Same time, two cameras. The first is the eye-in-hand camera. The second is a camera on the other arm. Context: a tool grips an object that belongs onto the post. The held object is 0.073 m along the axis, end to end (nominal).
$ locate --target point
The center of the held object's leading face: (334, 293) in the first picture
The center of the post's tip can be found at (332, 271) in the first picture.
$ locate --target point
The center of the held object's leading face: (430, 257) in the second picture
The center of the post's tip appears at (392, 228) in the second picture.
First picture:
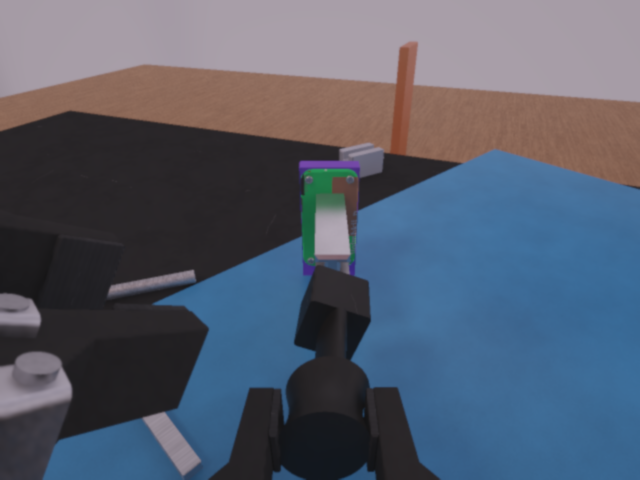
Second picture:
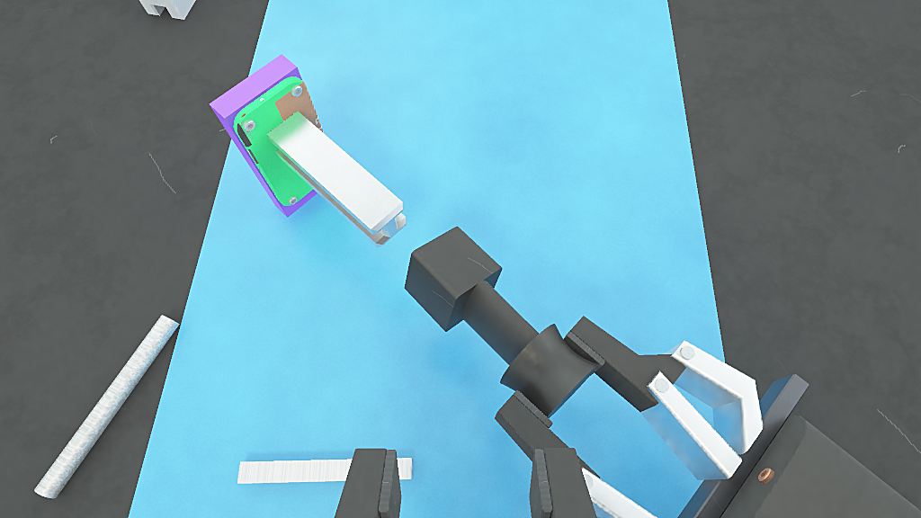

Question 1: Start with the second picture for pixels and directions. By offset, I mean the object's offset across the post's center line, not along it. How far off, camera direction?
4.5 mm too close to the camera.

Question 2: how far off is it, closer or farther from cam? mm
closer, 4.5 mm

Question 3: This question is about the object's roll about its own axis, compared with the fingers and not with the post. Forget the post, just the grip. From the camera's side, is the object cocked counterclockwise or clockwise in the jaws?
clockwise

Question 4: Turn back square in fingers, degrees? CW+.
-18.9°

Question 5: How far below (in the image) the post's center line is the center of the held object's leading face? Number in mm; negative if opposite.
-1.4

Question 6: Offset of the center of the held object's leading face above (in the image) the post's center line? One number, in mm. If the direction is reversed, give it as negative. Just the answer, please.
+1.4

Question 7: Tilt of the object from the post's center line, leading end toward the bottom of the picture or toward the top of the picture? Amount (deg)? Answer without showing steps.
up, 3.0°

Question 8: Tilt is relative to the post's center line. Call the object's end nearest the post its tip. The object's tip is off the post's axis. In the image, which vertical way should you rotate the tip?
Down

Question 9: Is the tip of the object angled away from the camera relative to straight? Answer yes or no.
yes

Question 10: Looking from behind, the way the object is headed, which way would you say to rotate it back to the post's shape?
Counterclockwise.
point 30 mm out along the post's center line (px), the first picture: (334, 312)
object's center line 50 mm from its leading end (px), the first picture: (327, 383)
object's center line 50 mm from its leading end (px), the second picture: (520, 347)
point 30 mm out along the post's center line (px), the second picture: (444, 274)
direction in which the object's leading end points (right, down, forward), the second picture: [-0.67, -0.65, 0.35]
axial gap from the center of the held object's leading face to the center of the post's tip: 22.6 mm
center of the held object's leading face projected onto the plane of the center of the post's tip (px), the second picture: (391, 222)
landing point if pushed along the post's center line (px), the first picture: (332, 263)
